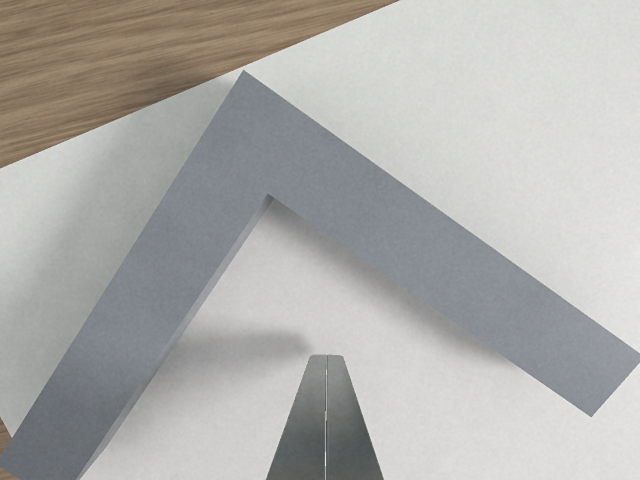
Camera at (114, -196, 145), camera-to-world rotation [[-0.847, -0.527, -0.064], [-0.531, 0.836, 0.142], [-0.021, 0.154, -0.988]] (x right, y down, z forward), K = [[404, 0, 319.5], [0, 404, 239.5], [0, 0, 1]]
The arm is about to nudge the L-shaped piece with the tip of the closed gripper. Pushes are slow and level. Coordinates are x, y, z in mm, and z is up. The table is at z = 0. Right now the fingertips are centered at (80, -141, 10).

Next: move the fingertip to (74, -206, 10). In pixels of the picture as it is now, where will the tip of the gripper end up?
(443, 215)

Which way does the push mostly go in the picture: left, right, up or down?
up

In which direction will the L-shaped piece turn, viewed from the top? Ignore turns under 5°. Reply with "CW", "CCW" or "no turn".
CCW
